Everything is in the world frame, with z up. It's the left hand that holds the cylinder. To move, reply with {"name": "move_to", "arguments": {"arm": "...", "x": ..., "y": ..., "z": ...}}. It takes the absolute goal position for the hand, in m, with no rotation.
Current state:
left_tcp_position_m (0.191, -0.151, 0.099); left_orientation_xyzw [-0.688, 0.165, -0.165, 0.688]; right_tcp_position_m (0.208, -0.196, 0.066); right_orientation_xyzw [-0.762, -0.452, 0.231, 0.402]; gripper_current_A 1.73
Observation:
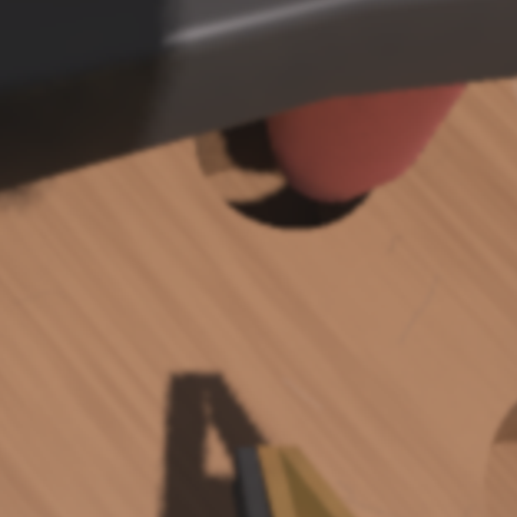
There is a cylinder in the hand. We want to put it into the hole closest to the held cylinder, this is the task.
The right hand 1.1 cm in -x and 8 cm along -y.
{"name": "move_to", "arguments": {"arm": "right", "x": 0.197, "y": -0.276, "z": 0.066}}
